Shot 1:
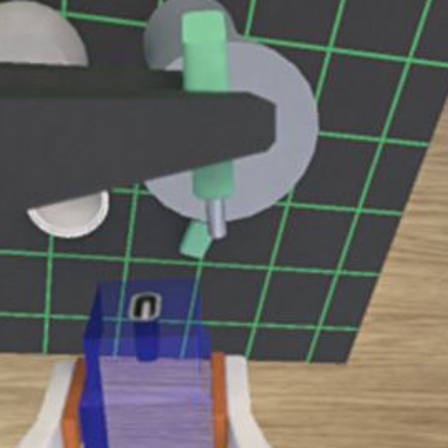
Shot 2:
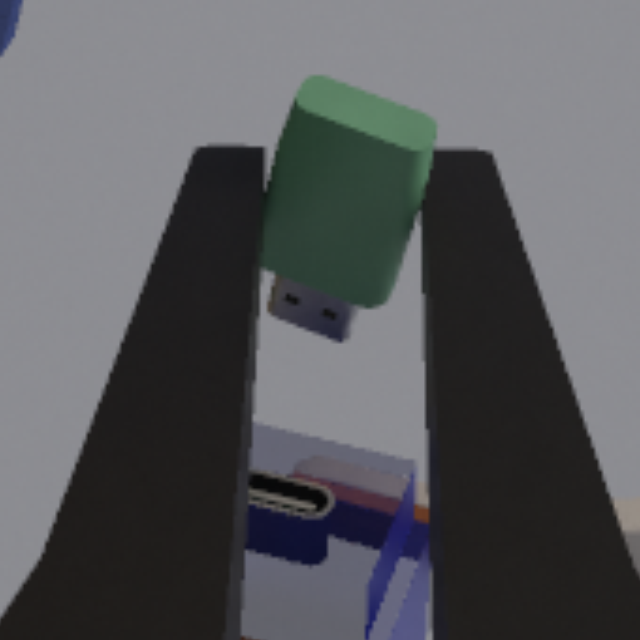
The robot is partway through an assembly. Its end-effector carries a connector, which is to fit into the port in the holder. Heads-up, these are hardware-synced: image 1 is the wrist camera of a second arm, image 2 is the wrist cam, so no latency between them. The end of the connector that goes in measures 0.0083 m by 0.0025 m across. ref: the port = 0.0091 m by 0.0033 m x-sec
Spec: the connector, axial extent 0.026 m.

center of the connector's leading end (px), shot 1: x=216, y=224
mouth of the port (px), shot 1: x=145, y=306
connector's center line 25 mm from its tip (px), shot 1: x=204, y=39
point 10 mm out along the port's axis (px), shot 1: x=140, y=240
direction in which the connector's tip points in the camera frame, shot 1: [0.06, 0.75, 0.66]
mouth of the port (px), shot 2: x=281, y=493
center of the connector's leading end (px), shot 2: x=308, y=322
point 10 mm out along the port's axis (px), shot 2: x=280, y=415
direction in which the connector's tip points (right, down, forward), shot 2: [-0.20, 0.72, 0.66]
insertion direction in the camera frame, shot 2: [-0.01, 0.80, 0.60]
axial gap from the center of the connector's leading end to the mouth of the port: 11.7 mm
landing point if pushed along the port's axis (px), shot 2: x=308, y=412
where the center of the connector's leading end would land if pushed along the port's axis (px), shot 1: x=218, y=301

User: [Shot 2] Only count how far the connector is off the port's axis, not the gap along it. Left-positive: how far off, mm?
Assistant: -2.6 mm

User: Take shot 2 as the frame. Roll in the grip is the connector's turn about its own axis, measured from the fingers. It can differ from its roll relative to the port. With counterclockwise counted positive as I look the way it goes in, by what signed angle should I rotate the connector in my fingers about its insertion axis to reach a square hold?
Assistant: 17.9°

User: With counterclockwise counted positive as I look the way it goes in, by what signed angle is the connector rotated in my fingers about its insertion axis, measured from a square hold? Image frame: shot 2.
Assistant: -17.9°

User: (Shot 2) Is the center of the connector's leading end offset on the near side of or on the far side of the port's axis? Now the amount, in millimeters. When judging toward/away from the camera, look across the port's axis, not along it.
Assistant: far side, 10.5 mm

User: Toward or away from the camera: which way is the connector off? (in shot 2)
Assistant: Away from the camera

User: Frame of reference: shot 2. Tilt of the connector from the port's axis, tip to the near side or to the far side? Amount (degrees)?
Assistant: far side, 6.0°

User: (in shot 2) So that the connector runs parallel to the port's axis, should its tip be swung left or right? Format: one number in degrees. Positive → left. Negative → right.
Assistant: -10.5

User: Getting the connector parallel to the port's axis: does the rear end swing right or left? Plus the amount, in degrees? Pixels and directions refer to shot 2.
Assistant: left, 10.5°
